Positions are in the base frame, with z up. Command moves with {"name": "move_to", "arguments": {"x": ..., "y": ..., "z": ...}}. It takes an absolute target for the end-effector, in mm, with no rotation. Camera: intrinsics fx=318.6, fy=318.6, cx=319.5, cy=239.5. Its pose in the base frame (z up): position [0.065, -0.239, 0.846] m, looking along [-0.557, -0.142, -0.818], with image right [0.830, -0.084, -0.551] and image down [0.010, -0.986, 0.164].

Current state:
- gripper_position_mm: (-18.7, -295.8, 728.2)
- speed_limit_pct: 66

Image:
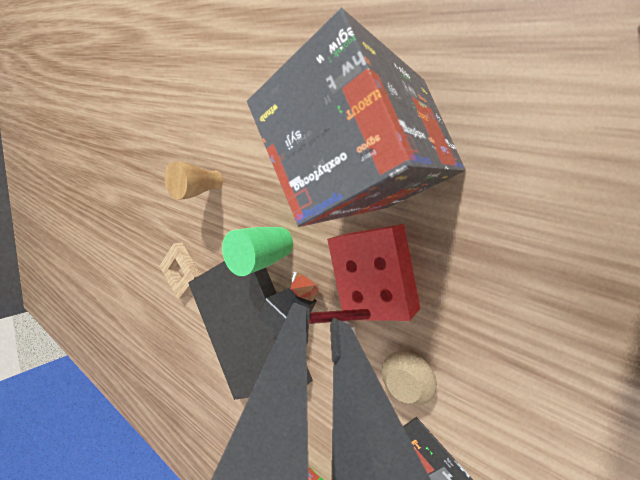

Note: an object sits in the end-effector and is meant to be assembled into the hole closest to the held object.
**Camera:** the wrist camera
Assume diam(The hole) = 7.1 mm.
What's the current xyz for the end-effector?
(-18.7, -295.8, 728.2)

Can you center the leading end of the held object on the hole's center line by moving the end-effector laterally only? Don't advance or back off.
{"name": "move_to", "arguments": {"x": -16.4, "y": -291.6, "z": 728.2}}

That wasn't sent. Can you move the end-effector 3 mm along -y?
{"name": "move_to", "arguments": {"x": -18.7, "y": -298.8, "z": 728.2}}

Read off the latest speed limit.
66%
